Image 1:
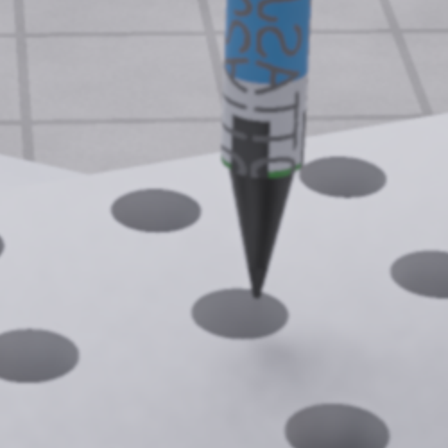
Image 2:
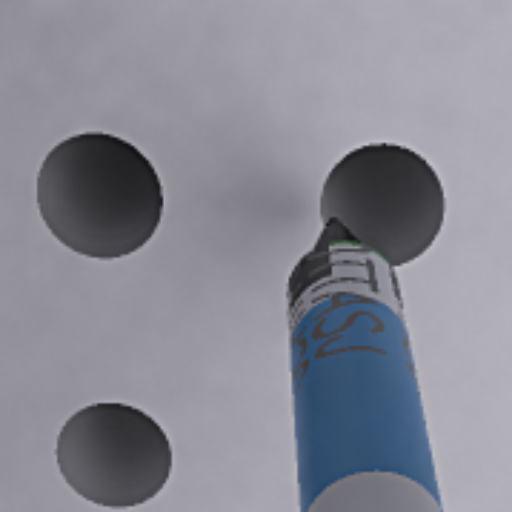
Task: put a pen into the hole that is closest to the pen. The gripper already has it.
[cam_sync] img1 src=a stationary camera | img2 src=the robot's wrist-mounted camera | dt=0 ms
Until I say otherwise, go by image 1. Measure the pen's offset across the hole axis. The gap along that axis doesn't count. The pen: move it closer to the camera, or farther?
Farther
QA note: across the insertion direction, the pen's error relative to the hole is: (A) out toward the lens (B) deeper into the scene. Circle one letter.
A
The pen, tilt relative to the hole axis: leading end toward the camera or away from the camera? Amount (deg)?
Toward, 3 degrees
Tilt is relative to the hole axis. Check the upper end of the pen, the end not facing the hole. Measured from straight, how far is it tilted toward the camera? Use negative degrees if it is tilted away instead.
-3°
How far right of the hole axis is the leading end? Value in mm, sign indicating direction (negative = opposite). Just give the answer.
2.0
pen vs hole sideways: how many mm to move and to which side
2.0 mm, left
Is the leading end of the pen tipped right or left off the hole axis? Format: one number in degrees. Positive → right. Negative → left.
0
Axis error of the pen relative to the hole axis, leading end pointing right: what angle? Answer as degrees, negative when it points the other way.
0
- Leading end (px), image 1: (256, 296)
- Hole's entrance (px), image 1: (239, 313)
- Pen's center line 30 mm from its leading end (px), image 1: (266, 69)
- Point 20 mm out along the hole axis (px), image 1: (246, 171)
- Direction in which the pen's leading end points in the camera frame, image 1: [-0.03, 0.92, 0.39]
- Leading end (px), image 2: (333, 221)
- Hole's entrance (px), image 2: (382, 207)
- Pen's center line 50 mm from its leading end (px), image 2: (364, 463)
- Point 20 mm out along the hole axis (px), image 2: (386, 281)
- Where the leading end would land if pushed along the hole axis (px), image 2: (333, 204)
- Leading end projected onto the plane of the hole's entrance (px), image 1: (254, 333)
